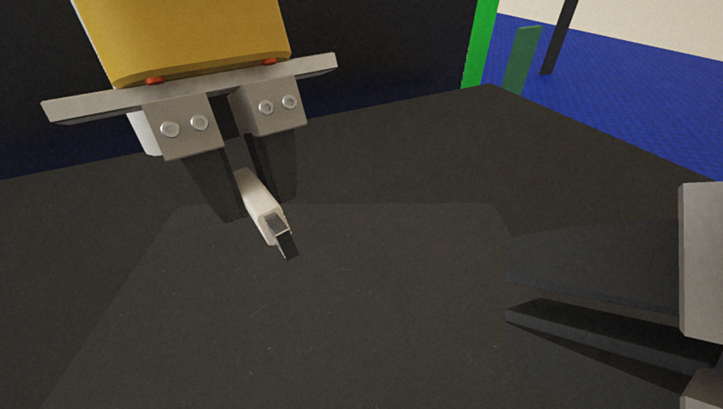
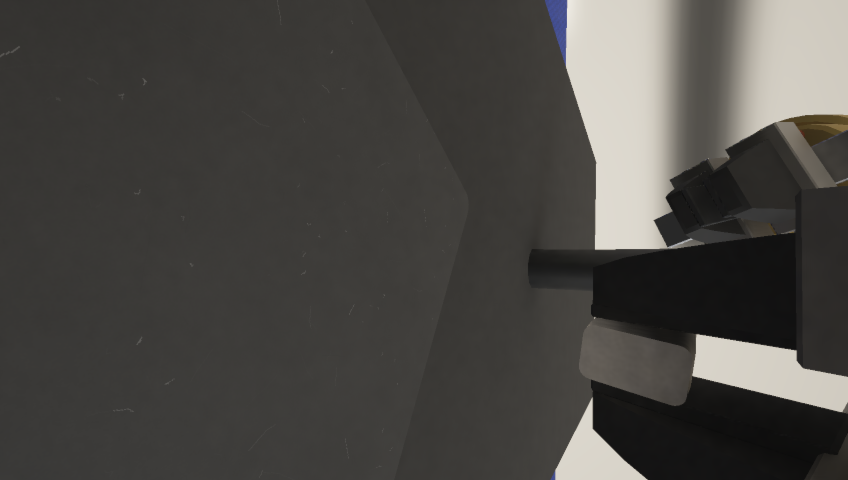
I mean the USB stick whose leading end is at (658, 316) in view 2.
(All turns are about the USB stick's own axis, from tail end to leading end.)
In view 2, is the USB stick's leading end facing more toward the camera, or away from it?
Away

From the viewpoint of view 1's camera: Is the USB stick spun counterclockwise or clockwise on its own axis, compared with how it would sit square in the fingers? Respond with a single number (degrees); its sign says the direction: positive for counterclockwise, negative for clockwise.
7

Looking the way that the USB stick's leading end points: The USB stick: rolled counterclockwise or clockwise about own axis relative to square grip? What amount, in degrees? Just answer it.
7° clockwise

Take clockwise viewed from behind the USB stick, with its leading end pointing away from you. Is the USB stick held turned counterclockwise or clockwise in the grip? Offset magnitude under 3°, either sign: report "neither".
Clockwise

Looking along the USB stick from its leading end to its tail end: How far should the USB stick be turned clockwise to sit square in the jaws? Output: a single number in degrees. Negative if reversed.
7
